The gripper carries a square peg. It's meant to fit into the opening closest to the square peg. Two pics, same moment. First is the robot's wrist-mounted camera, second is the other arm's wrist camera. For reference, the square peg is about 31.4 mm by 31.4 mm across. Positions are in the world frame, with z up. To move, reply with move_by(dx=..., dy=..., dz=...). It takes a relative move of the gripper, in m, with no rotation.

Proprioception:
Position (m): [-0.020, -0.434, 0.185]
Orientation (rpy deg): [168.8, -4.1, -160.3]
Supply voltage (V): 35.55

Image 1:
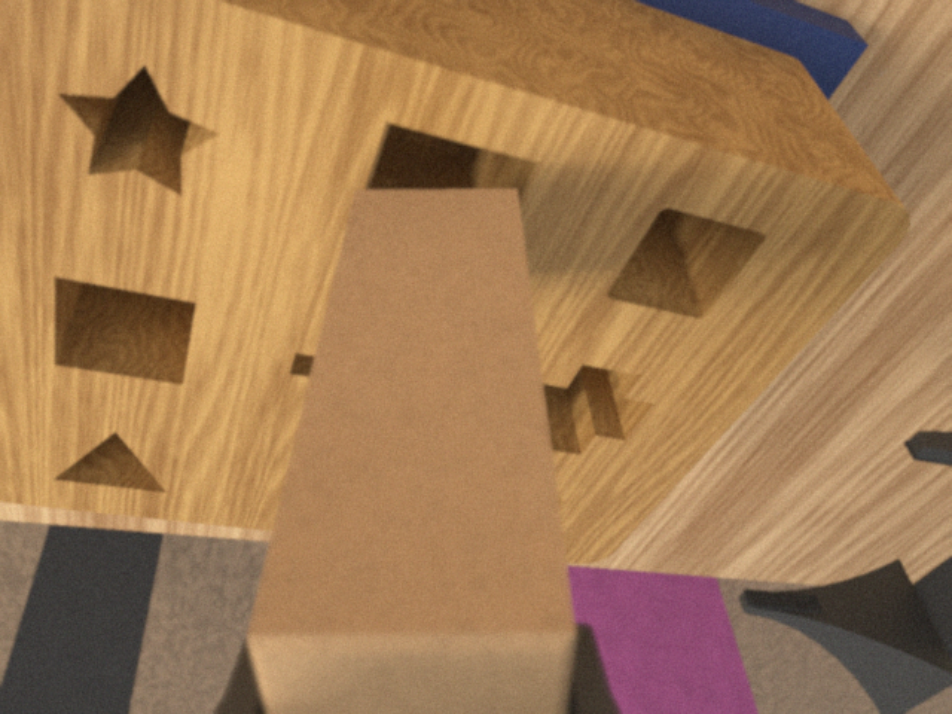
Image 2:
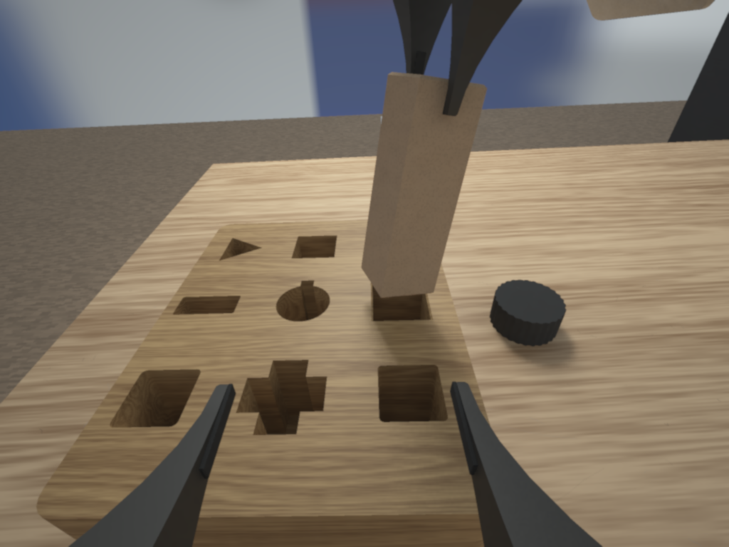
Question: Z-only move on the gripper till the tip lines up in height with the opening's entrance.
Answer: move_by(dx=0.000, dy=0.000, dz=-0.014)
